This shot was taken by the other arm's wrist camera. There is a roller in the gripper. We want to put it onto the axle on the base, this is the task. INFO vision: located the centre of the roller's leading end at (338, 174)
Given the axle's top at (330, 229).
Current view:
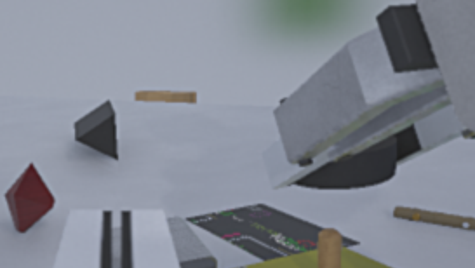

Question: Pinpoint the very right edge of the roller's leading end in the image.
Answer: (396, 173)

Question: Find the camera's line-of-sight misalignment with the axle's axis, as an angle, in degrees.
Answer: 71

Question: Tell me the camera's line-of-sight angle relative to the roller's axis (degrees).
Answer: 74

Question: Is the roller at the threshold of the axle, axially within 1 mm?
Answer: no

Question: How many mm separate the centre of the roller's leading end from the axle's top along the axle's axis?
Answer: 23.3 mm

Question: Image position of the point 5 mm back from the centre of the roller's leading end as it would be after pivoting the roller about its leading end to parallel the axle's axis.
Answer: (338, 161)

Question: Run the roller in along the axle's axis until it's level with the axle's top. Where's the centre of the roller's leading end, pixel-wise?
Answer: (335, 231)

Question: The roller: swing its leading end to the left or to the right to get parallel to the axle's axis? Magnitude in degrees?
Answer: 2 degrees left

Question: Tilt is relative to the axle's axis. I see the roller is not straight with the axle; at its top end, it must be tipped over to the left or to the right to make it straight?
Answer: It must be tipped to the right.

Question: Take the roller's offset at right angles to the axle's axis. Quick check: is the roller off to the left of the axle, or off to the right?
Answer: It's off to the right.

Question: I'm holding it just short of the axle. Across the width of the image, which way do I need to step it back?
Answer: To the left.

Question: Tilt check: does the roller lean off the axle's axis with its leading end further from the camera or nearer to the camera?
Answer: further

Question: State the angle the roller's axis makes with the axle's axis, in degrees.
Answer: 3
